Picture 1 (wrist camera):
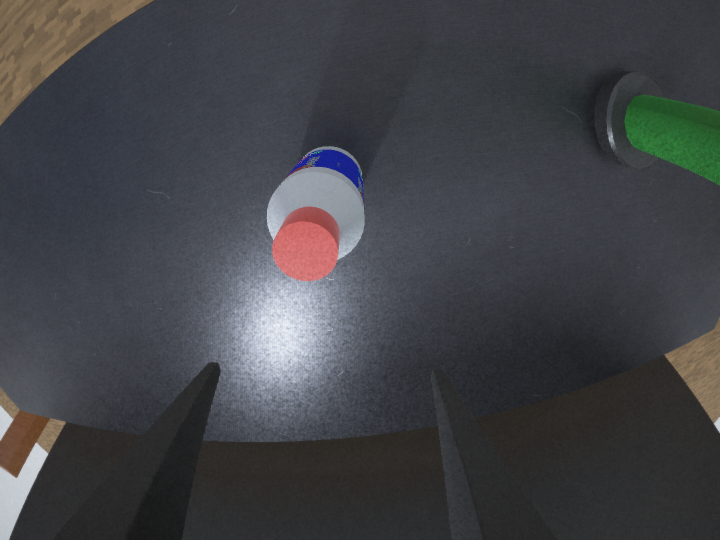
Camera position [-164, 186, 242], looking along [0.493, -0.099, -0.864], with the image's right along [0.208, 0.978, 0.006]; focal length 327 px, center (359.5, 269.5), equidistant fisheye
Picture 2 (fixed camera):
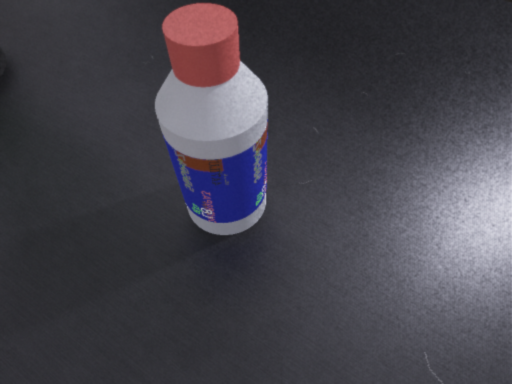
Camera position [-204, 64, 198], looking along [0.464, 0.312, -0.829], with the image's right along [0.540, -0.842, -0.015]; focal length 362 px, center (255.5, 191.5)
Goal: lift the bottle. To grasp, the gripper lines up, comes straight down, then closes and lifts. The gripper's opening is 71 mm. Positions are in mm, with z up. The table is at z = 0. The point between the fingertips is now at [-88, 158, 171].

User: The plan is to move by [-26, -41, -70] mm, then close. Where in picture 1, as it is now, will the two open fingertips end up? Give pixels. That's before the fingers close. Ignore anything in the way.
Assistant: [181, 236] and [313, 235]

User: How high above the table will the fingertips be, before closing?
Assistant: 101 mm

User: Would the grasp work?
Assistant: No.

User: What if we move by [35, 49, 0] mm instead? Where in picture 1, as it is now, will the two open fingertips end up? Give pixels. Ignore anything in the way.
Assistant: [381, 413] and [548, 399]

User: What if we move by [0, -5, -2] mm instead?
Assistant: [208, 364] and [414, 372]

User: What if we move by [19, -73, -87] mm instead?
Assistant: [183, 298] and [285, 302]

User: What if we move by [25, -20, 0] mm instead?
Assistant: [209, 411] and [385, 422]

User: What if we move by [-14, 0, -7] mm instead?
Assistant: [208, 322] and [425, 328]

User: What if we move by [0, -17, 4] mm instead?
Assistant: [176, 377] and [379, 391]

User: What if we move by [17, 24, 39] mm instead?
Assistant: [285, 498] and [530, 483]

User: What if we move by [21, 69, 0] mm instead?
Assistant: [433, 381] and [595, 364]
